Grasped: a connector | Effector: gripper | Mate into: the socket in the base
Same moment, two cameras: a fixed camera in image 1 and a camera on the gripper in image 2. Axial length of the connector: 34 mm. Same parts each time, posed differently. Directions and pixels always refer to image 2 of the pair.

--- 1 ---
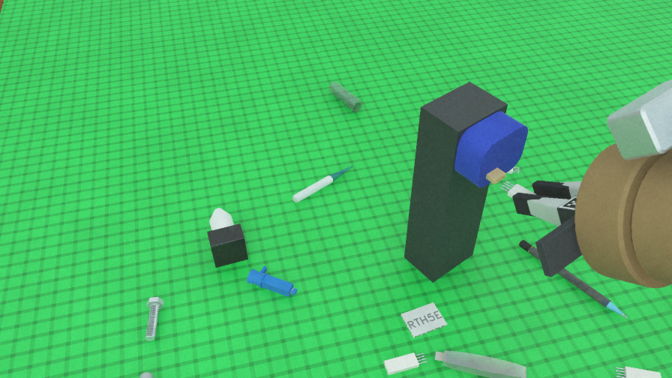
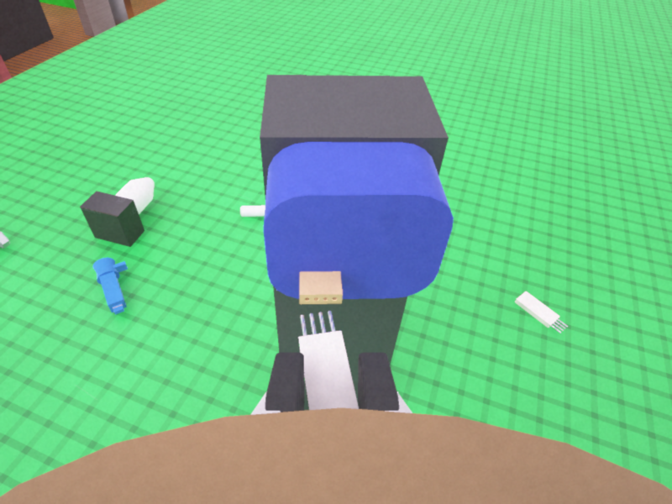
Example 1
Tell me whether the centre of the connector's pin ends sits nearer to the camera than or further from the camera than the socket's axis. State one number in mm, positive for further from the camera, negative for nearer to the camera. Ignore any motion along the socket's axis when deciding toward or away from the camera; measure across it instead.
1.2
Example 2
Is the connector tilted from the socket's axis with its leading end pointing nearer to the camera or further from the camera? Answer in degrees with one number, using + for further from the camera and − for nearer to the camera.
-1
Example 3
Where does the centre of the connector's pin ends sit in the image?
(315, 313)
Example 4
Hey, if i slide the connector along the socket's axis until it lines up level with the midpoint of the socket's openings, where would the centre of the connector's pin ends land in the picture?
(315, 302)
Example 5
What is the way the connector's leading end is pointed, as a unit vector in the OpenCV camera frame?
[-0.17, -0.71, 0.68]
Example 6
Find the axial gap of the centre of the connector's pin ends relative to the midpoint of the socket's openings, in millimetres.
4.0

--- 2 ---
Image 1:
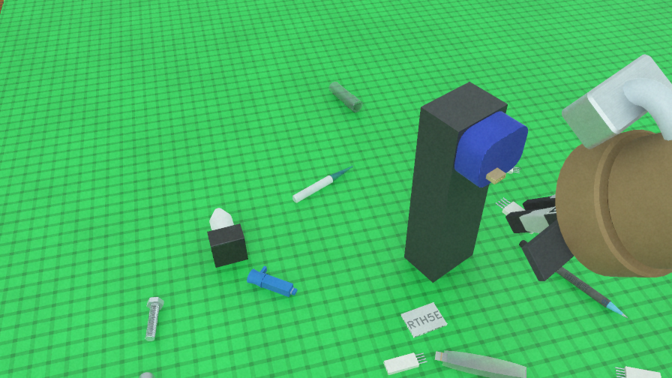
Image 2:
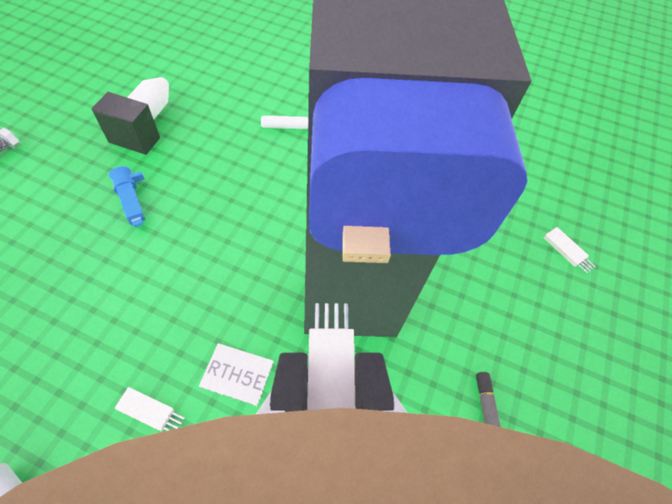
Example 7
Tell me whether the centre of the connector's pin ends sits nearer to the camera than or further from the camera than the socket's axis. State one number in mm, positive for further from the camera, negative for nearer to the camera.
9.2
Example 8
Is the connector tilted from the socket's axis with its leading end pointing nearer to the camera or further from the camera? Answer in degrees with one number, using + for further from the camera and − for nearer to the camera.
-3
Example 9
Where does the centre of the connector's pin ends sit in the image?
(331, 304)
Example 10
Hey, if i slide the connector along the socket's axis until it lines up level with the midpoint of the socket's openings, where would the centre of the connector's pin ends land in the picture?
(331, 275)
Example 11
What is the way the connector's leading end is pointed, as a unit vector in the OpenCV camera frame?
[0.01, -0.88, 0.48]
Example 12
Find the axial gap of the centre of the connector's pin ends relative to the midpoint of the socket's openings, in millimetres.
8.7

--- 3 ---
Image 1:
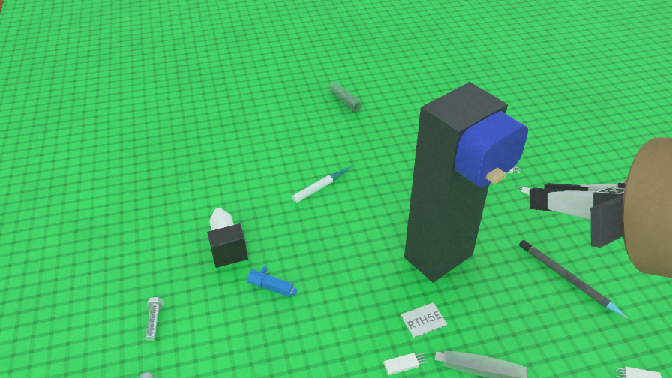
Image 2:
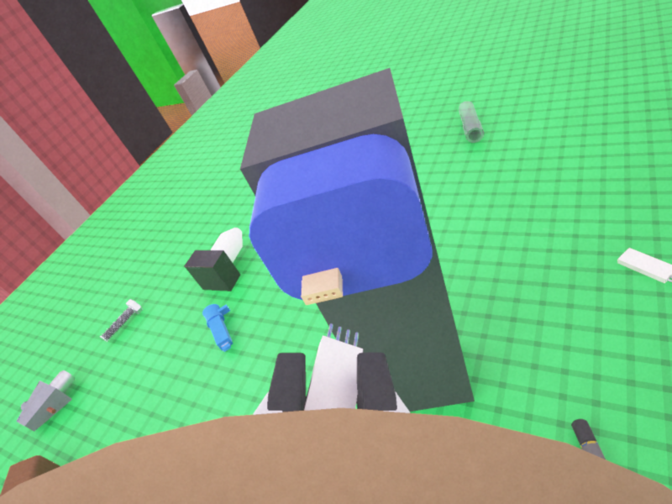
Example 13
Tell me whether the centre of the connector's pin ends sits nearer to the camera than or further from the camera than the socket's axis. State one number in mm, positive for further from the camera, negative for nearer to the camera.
0.3
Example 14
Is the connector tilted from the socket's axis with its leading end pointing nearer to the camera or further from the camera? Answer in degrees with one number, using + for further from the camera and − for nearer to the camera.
15
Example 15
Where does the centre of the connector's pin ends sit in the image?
(344, 329)
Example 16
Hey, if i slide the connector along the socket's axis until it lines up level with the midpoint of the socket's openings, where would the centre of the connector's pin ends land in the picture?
(343, 297)
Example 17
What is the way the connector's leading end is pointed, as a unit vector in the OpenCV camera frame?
[0.15, -0.46, 0.88]
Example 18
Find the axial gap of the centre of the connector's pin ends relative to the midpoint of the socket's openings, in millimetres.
11.9

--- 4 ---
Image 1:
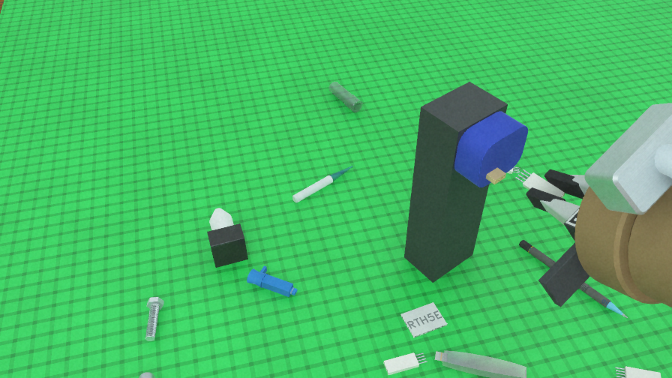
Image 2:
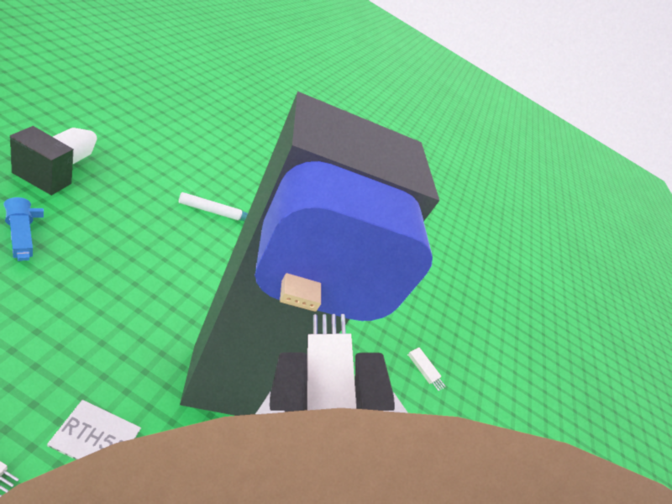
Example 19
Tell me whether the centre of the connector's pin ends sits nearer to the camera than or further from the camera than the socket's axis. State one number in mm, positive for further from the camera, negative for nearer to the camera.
-7.6
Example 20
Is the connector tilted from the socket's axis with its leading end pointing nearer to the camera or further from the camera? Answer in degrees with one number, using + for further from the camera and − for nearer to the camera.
0
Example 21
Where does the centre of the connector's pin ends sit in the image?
(328, 315)
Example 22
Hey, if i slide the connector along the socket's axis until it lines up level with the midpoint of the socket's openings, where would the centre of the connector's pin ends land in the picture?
(328, 286)
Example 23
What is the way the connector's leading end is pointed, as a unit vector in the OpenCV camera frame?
[-0.02, -0.69, 0.73]
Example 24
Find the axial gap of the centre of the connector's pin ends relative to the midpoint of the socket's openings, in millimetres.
10.7
